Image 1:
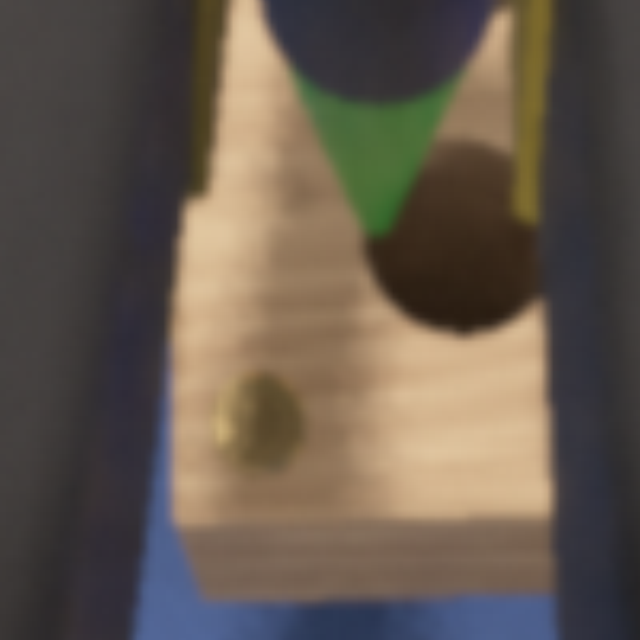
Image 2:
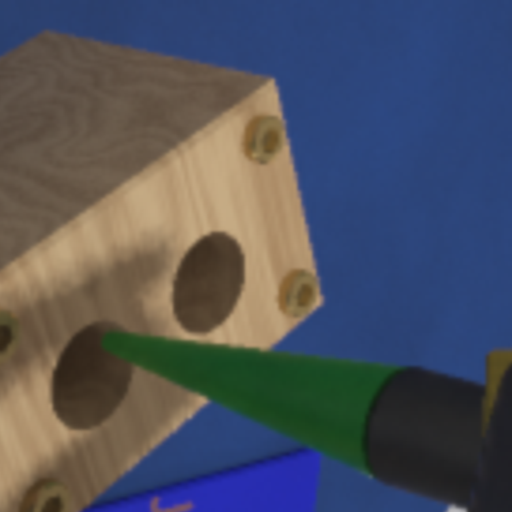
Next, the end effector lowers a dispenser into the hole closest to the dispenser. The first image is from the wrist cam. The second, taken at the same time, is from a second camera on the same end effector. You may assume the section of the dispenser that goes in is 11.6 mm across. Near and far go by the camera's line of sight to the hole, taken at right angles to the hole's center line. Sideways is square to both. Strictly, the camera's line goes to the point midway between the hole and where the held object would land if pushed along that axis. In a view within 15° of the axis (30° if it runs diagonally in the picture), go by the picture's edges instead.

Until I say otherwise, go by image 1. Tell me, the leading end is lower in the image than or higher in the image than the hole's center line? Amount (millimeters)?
Higher, 0.5 mm
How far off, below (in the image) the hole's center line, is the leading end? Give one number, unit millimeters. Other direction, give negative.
-0.5
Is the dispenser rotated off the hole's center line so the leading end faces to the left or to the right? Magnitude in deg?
Right, 1°
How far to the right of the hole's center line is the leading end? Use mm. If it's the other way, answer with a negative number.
-5.6
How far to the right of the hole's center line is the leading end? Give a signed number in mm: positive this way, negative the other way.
-5.6
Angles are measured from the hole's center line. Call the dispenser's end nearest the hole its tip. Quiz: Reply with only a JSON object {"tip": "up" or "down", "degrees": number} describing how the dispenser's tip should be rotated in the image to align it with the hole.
{"tip": "up", "degrees": 2}
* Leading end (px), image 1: (374, 215)
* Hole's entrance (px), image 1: (459, 235)
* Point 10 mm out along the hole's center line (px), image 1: (466, 197)
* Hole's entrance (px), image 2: (93, 375)
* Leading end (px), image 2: (109, 340)
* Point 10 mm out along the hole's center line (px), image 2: (155, 397)
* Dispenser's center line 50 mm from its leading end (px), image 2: (475, 446)
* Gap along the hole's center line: 3.7 mm
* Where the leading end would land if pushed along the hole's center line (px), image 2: (85, 332)
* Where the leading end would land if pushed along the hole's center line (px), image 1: (373, 229)
